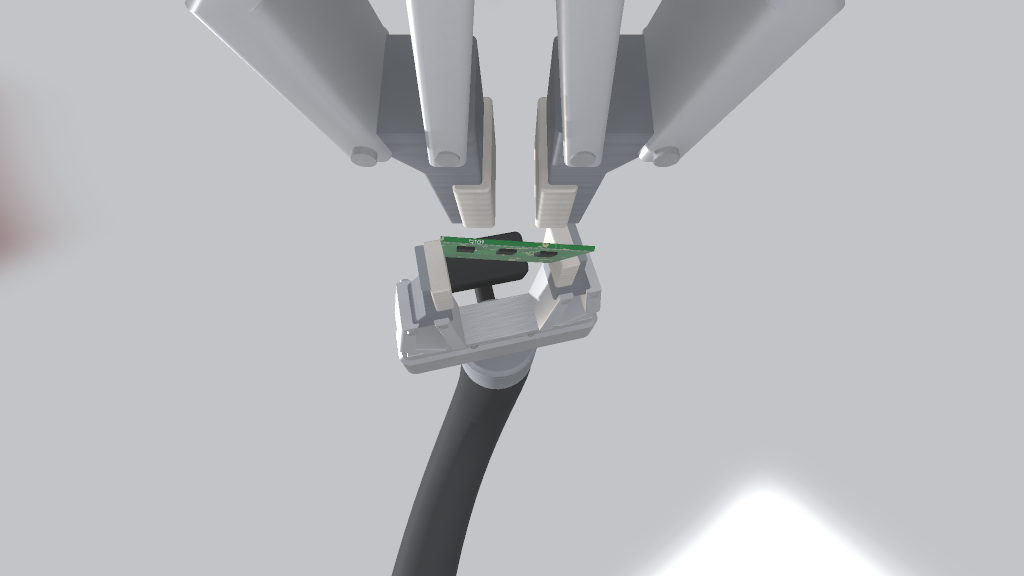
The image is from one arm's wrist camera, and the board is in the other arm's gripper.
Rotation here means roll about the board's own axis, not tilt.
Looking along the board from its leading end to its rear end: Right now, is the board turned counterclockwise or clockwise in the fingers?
clockwise
